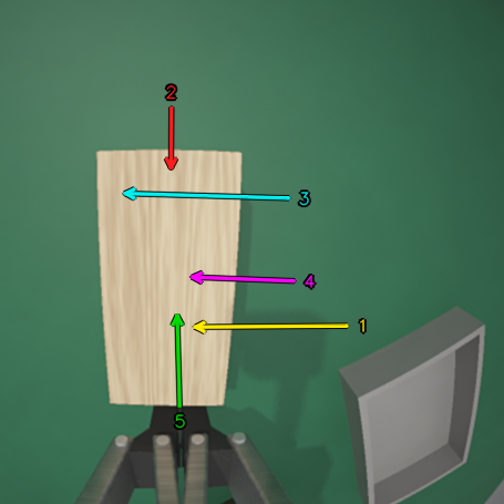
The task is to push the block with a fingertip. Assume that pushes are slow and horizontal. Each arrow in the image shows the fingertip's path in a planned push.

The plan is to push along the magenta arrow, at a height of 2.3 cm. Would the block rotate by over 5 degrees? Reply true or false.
false
